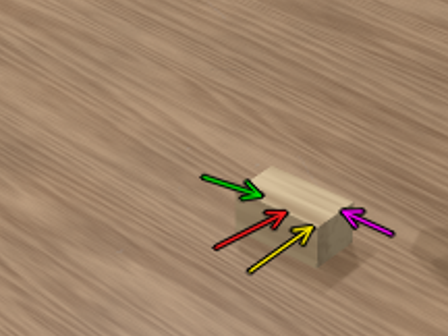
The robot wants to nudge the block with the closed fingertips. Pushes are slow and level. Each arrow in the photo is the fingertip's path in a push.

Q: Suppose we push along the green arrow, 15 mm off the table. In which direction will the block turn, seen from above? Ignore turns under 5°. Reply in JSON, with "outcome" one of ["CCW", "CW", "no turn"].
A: {"outcome": "no turn"}
